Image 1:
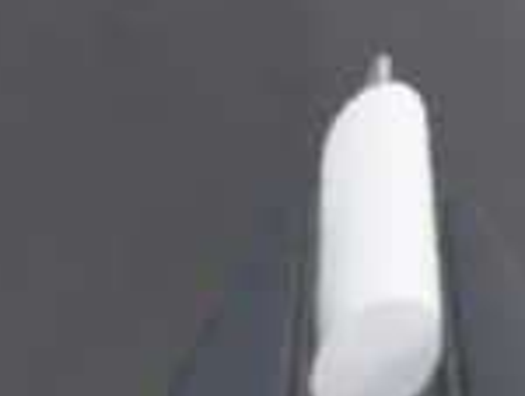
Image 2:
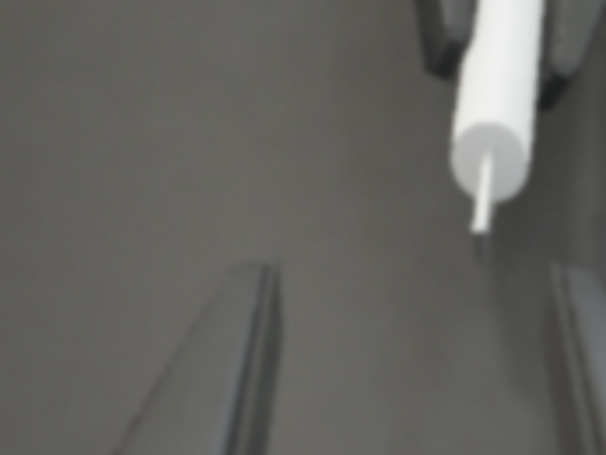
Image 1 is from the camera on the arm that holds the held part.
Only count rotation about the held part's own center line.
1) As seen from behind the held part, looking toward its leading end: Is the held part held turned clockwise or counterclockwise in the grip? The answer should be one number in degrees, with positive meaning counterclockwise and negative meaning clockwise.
-21.3
